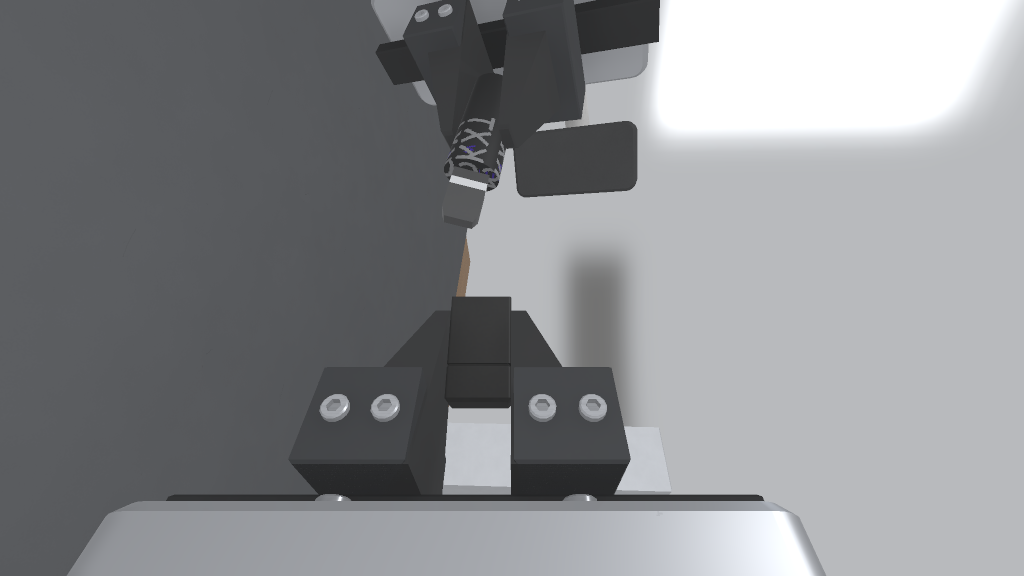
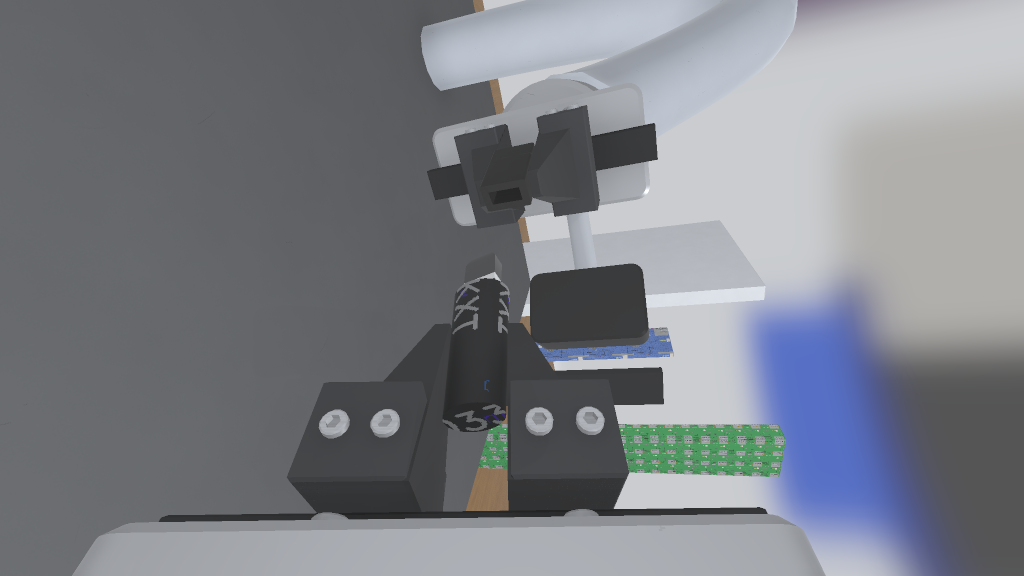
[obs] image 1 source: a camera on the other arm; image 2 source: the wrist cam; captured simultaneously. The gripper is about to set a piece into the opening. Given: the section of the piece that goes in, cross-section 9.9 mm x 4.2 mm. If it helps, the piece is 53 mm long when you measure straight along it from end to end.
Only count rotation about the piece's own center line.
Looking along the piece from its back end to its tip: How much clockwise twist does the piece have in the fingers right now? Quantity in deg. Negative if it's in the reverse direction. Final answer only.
-26
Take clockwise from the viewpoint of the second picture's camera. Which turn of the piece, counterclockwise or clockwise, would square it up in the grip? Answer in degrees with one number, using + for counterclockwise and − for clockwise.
-26
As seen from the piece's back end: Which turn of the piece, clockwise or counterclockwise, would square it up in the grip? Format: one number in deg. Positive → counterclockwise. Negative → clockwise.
-26
